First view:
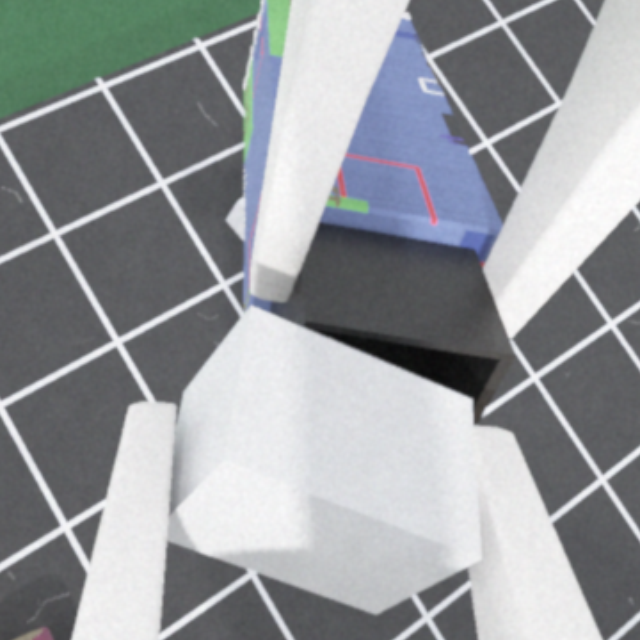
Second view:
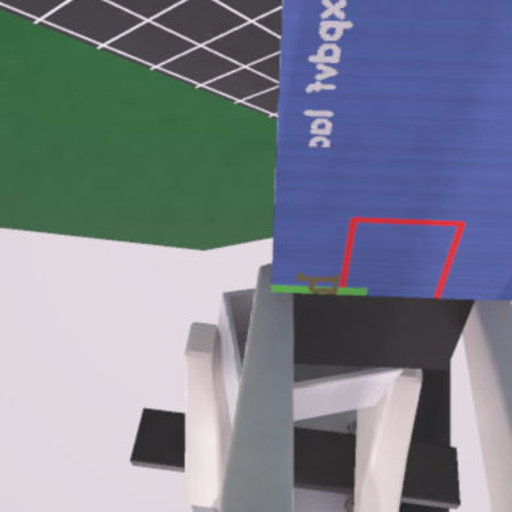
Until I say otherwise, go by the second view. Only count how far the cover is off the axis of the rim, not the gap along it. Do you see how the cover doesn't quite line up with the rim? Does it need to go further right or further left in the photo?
It needs to go further right.

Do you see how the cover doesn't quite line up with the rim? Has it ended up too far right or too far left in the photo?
It's ended up too far left.

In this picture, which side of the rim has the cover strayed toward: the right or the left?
It has strayed toward the left.

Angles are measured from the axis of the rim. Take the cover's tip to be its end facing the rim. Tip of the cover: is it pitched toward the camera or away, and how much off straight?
Toward, 9°

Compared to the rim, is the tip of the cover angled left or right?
Right.

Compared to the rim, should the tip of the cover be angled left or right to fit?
Left.
